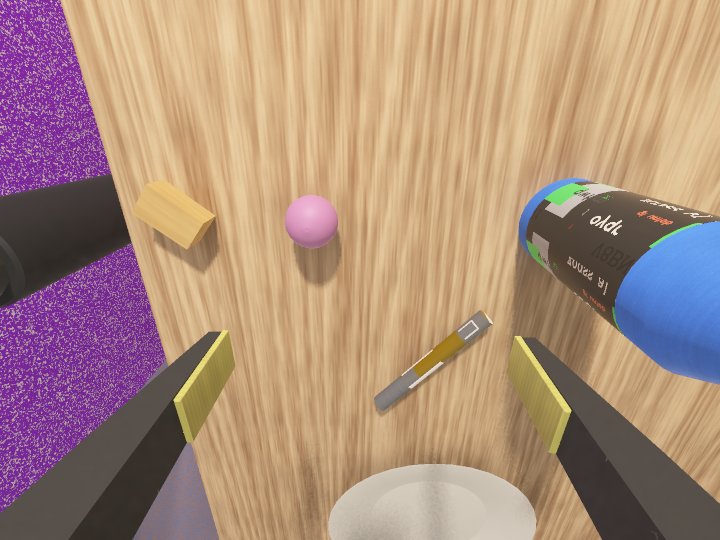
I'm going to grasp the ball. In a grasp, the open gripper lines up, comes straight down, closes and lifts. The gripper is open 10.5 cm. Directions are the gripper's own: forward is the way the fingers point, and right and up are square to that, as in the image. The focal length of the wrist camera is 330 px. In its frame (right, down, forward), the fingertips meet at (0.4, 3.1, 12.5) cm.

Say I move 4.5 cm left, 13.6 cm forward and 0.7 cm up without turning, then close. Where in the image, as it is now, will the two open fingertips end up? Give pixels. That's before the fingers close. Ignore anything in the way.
(241, 225) and (380, 226)

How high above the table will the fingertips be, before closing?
2.3 cm

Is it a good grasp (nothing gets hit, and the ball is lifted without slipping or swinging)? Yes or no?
Yes
